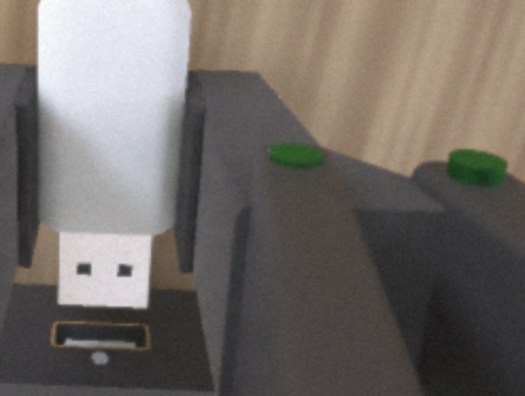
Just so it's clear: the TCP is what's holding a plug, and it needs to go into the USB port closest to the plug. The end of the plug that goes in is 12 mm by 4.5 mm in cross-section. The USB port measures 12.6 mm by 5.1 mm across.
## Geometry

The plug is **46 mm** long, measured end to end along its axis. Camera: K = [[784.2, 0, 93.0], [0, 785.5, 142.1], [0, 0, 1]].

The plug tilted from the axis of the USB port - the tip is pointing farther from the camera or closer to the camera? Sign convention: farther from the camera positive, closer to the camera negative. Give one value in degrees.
-0.3
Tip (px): [103, 298]
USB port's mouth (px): [100, 335]
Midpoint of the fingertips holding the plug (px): [109, 142]
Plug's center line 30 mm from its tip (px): [111, 85]
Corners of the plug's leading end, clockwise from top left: [60, 287], [147, 291], [148, 309], [58, 305]
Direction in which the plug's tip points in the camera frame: [-0.03, 0.93, 0.35]
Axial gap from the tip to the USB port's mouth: 6 mm
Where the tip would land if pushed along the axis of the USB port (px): [102, 335]
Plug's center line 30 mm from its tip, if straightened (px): [111, 85]
